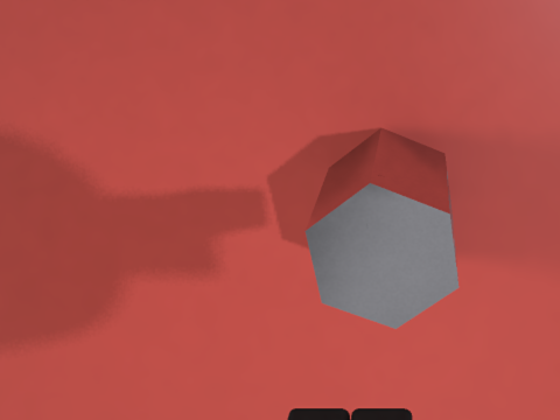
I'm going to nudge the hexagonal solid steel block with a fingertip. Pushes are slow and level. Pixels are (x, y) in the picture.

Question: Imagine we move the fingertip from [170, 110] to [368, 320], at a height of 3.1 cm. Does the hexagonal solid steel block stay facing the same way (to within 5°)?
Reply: No.
